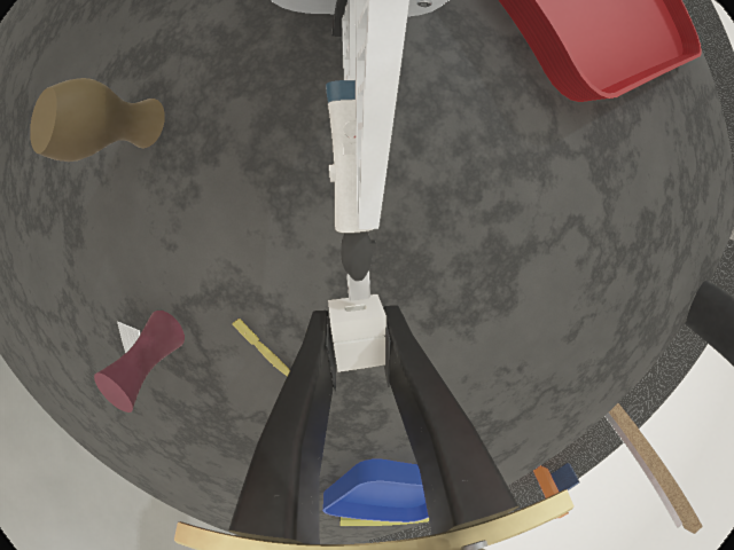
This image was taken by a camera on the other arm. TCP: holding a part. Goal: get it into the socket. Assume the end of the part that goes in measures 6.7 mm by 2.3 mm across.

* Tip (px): x=359, y=297
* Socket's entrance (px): x=355, y=307
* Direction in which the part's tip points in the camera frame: [0.04, 0.88, 0.47]
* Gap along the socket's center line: 5 mm
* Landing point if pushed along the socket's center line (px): x=360, y=310
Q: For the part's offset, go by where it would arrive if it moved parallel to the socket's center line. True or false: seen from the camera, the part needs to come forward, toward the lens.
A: False
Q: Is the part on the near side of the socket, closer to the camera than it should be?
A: Yes
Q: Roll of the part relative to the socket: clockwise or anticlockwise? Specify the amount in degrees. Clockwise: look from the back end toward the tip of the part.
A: 0.0°
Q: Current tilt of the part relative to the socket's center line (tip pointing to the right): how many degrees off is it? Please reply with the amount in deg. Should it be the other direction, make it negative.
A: 0.0
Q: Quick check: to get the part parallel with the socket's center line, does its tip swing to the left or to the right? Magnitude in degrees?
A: 0.0°
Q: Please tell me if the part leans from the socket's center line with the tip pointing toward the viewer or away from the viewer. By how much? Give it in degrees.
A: Toward, 0.5°
